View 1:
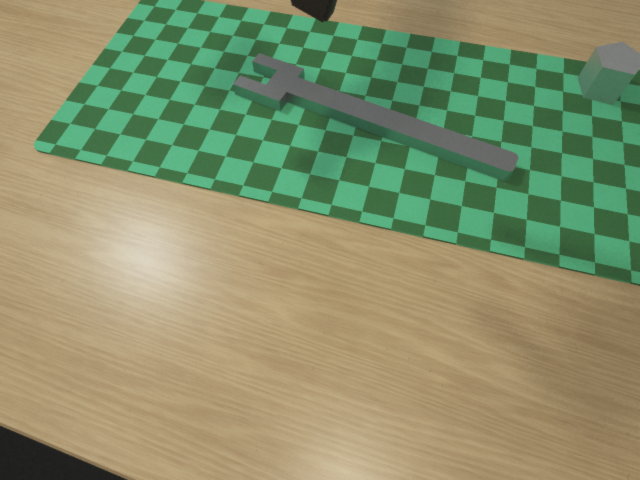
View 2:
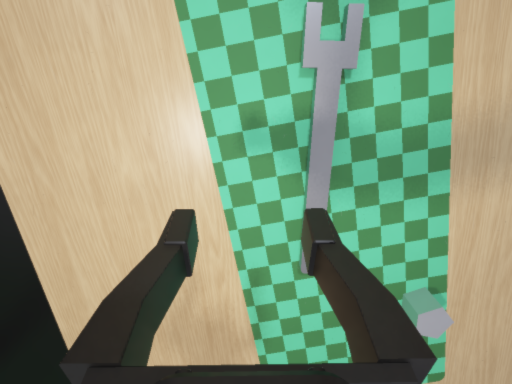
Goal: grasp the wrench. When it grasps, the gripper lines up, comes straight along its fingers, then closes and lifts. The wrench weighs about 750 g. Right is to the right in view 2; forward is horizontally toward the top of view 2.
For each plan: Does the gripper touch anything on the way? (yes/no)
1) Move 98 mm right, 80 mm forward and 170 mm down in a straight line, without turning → yes
